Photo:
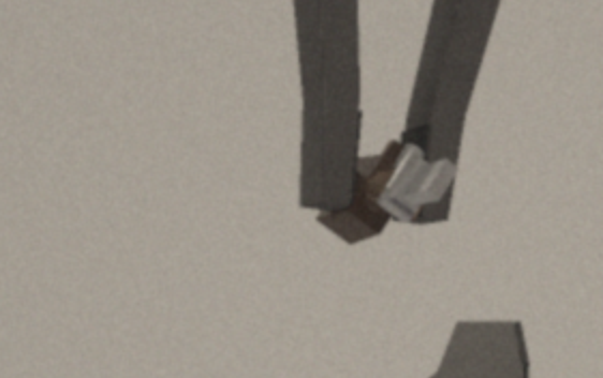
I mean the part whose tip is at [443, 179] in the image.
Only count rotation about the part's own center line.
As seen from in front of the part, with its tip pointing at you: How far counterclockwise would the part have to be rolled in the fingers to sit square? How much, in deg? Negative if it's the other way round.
28

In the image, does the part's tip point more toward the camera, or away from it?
toward

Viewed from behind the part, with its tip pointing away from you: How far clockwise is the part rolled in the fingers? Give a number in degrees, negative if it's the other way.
-28
